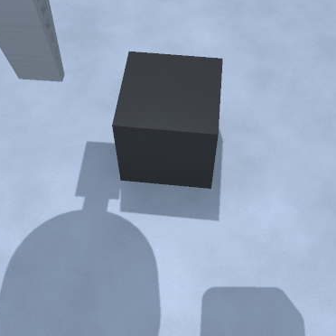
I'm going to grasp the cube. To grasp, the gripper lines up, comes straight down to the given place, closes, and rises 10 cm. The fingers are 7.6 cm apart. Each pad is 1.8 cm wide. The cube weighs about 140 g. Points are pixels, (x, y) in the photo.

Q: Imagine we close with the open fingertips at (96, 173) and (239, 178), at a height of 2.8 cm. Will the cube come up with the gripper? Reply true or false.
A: false
